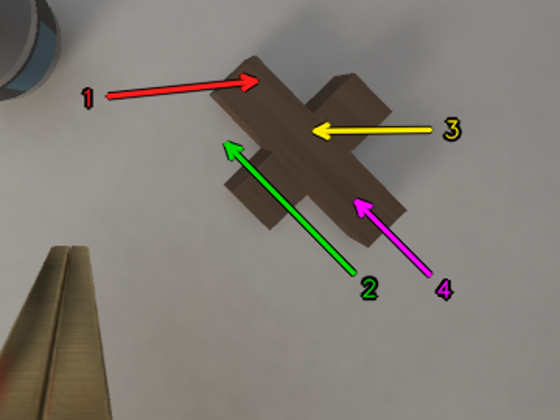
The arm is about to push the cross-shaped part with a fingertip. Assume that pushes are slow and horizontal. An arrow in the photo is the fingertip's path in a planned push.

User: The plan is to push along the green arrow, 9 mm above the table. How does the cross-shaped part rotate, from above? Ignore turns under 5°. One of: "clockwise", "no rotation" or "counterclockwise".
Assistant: clockwise
